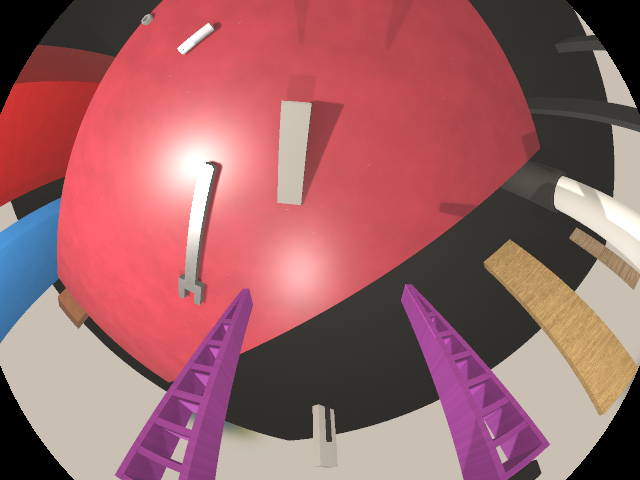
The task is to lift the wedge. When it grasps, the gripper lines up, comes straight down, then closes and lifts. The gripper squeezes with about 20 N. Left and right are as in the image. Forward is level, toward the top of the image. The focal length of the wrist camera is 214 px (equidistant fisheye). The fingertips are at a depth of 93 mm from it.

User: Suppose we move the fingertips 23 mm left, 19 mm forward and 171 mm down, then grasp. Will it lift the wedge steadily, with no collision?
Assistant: Yes
